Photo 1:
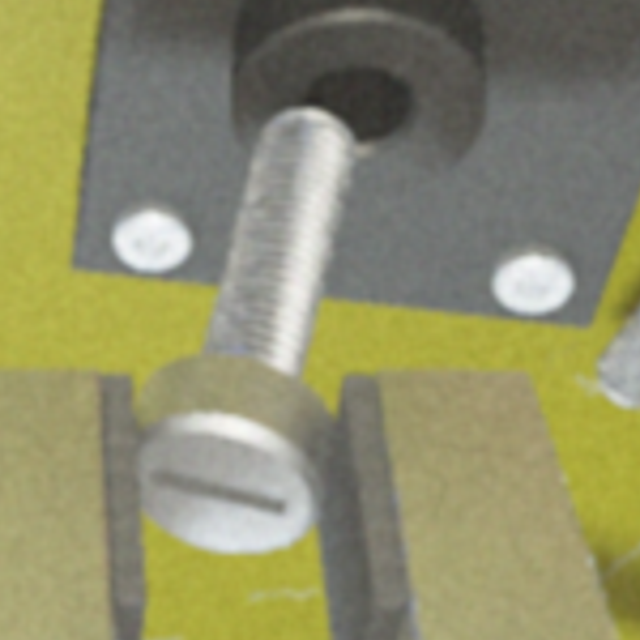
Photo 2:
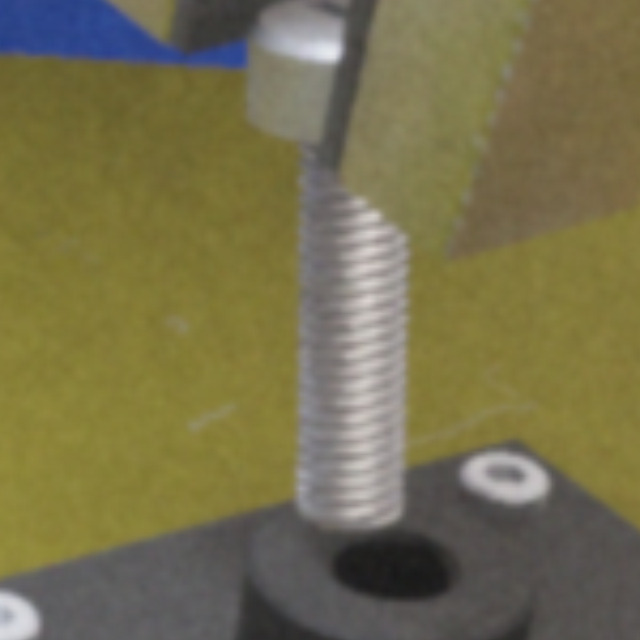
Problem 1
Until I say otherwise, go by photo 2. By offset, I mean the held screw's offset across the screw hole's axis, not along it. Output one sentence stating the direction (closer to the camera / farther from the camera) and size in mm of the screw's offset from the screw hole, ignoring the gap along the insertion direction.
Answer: The screw is 1.5 mm farther from the camera.

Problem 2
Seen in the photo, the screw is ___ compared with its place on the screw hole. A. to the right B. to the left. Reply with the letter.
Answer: B

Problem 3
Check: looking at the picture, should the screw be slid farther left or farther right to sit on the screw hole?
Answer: Farther right

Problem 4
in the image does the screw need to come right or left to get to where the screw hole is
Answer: right

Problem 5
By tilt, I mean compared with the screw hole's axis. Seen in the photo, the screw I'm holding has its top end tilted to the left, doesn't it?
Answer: Yes

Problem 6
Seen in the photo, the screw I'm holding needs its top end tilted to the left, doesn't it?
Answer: No

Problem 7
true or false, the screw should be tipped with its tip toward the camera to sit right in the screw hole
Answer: false

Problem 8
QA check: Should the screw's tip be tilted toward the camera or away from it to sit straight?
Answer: The tip should be tilted 7.0° away from the camera.

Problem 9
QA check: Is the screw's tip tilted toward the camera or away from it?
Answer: The tip is tilted 7.0° toward the camera.
